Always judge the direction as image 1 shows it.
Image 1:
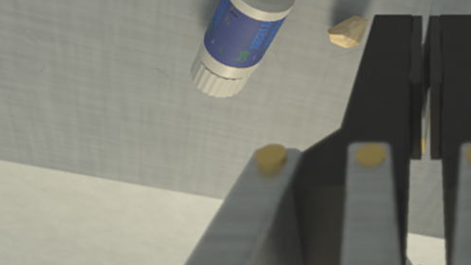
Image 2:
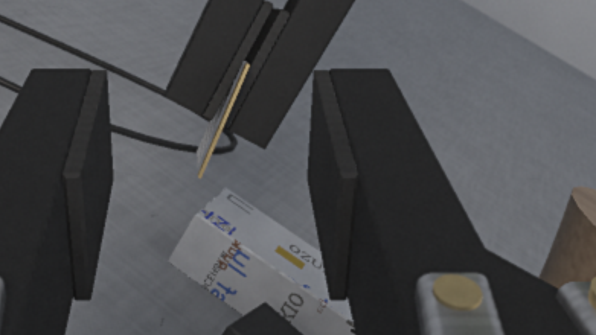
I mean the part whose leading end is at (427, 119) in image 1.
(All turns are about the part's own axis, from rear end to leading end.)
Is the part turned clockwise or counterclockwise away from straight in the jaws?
clockwise
